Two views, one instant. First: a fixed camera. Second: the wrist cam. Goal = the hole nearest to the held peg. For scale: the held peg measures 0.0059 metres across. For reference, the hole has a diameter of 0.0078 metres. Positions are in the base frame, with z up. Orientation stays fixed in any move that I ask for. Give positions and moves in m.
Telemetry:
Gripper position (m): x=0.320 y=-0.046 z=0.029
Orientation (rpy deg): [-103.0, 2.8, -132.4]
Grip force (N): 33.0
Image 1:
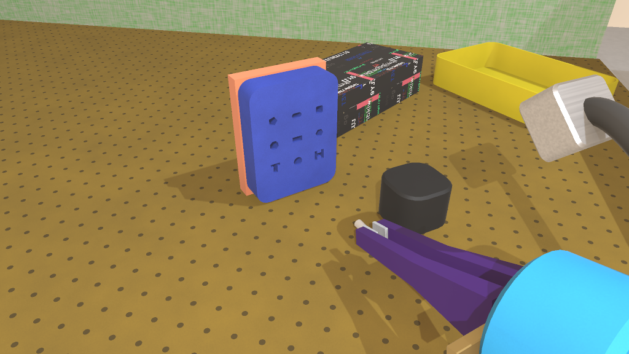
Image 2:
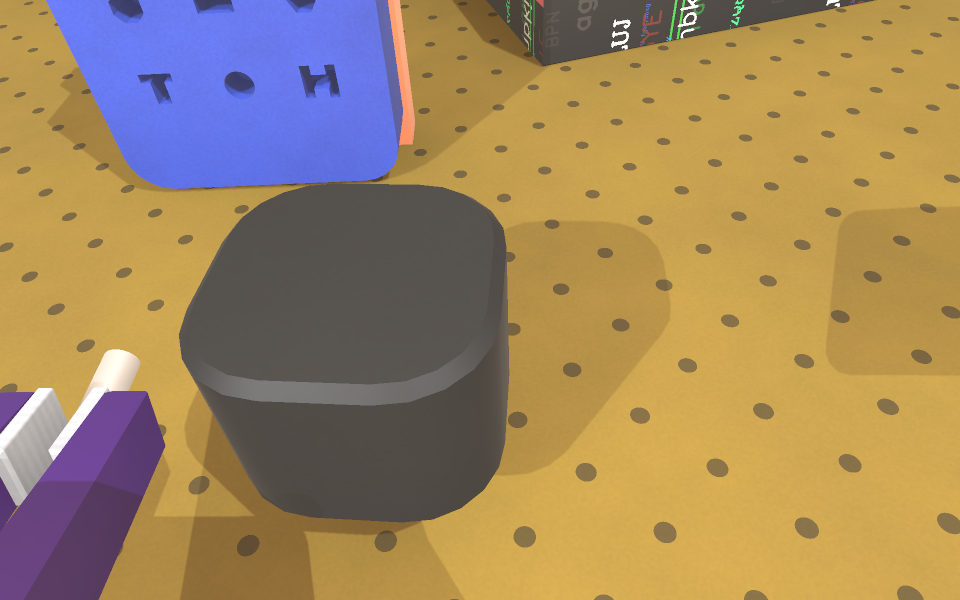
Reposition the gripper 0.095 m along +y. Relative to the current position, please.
x=0.000 y=0.095 z=0.000
